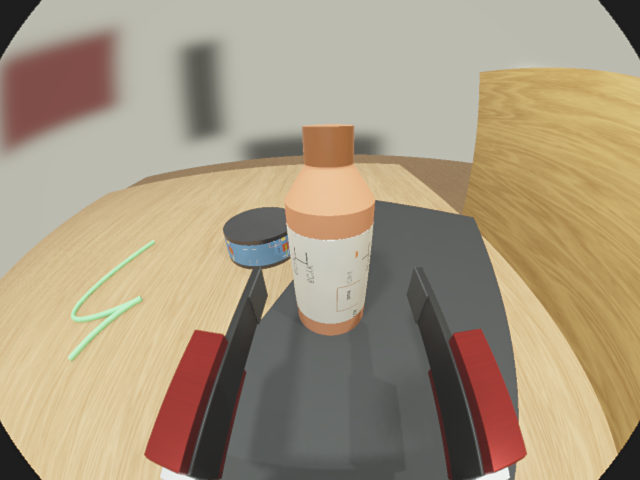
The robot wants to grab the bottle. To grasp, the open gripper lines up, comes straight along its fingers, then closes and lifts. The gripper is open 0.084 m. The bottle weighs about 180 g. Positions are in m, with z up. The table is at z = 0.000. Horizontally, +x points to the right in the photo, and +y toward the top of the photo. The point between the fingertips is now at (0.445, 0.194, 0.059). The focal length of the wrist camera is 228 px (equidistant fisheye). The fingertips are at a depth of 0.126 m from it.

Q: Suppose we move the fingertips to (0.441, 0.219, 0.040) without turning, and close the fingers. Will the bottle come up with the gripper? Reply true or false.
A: true

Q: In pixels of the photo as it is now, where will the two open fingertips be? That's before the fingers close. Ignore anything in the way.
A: (271, 277) and (389, 277)

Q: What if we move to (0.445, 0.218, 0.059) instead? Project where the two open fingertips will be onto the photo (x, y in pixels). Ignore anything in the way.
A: (272, 257) and (398, 256)

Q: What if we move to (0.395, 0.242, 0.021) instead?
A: (228, 276) and (323, 279)

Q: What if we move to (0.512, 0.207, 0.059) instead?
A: (375, 264) and (484, 260)

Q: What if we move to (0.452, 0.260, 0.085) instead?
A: (285, 197) and (395, 197)
